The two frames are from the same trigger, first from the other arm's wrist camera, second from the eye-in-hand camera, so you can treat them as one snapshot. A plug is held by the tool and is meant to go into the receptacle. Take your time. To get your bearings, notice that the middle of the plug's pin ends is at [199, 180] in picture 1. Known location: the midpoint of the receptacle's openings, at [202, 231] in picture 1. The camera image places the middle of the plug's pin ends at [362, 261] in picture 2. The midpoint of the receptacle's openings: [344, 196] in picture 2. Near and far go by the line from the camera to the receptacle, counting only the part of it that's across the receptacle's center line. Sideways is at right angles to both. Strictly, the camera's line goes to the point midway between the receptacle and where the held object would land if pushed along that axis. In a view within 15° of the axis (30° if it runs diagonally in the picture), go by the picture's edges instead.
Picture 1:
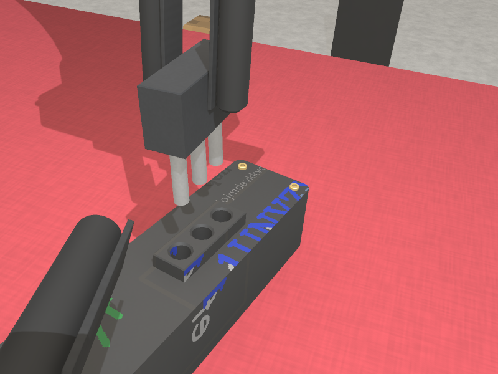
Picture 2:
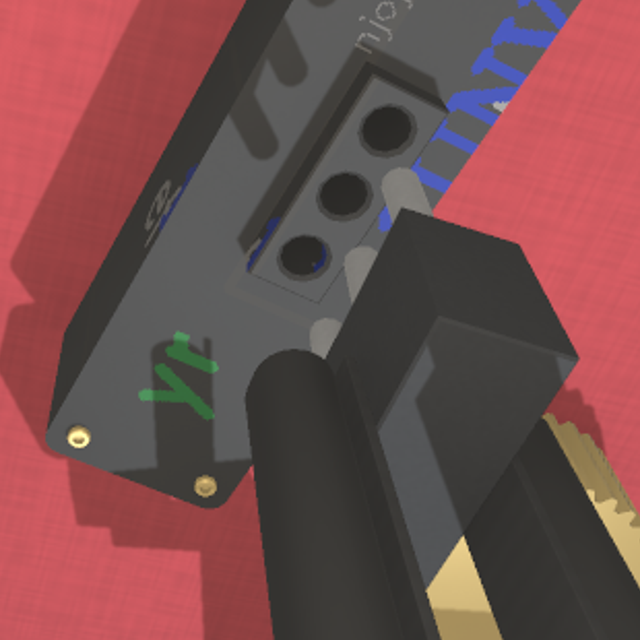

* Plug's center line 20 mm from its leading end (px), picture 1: [196, 126]
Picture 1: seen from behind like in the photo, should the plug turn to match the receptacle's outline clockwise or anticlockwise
clockwise
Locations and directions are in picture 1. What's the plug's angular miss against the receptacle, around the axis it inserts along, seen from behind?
9 degrees counterclockwise
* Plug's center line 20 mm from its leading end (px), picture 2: [384, 356]
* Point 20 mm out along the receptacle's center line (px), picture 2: [368, 265]
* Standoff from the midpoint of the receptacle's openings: 21 mm
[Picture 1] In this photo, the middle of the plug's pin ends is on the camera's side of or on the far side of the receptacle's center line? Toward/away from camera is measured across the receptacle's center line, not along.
Far side
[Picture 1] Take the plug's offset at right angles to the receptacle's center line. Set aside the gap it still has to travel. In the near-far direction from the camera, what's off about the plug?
It's too far from the camera.
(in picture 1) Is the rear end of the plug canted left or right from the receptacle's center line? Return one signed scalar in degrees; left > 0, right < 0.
3
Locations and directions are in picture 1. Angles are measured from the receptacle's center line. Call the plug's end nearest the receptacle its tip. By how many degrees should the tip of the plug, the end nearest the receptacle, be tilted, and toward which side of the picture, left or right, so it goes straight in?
3° to the left
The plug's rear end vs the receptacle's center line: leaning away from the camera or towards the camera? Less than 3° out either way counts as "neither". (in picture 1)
neither
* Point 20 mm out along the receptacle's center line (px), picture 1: [202, 184]
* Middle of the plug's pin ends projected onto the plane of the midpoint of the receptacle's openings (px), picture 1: [199, 229]
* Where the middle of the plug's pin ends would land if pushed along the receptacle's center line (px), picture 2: [337, 190]
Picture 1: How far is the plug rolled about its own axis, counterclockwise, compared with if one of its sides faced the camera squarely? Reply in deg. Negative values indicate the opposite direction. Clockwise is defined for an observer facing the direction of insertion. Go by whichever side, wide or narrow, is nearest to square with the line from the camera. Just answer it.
-30
